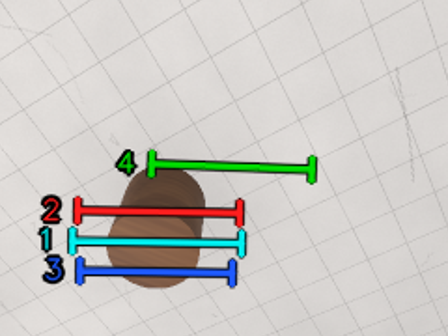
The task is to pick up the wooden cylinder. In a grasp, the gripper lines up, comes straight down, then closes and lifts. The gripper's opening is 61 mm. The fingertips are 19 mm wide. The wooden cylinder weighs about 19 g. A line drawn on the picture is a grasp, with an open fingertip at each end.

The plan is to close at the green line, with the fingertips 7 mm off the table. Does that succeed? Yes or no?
No
